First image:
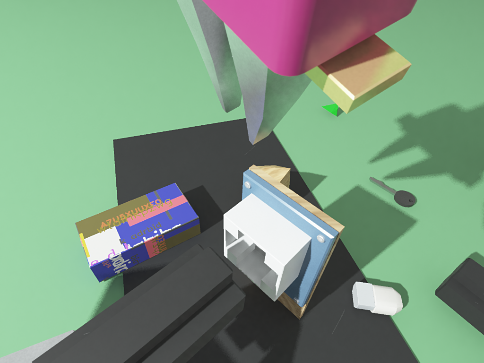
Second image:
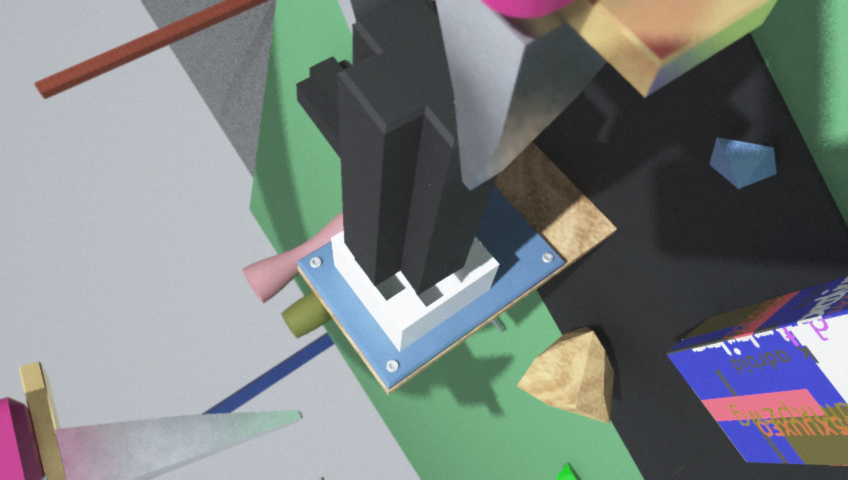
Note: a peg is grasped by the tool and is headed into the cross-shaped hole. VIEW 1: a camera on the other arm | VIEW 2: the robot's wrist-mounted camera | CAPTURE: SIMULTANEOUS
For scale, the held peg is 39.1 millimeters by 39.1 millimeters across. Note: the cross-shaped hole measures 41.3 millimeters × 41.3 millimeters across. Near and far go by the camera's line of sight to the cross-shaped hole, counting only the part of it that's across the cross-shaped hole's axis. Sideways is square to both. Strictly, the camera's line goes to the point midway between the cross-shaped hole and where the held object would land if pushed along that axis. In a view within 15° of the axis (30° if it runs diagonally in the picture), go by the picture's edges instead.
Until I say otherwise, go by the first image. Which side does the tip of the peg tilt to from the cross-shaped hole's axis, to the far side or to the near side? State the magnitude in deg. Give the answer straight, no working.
near side, 1°

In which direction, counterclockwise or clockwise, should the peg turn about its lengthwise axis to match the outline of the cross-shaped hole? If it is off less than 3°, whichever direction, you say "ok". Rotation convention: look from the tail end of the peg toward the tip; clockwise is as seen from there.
ok

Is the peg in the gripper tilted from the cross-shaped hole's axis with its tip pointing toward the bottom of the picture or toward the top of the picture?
down

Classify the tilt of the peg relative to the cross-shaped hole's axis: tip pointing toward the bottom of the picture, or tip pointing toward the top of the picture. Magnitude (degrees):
down, 3°

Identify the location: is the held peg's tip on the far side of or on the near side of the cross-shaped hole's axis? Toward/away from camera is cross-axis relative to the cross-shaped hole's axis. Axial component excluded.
near side
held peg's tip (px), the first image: (221, 274)
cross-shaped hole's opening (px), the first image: (249, 259)
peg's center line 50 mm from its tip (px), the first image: (140, 341)
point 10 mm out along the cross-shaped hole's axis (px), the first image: (237, 270)
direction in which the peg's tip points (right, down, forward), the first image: [0.73, -0.47, 0.49]
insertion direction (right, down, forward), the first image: [0.70, -0.50, 0.51]
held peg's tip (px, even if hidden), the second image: (407, 237)
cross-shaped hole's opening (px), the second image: (415, 250)
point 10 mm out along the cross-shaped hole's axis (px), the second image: (416, 237)
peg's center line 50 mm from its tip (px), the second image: (420, 157)
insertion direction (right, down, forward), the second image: [-0.07, 0.47, 0.88]
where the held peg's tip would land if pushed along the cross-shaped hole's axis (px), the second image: (405, 263)
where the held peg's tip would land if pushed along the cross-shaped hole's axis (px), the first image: (247, 251)
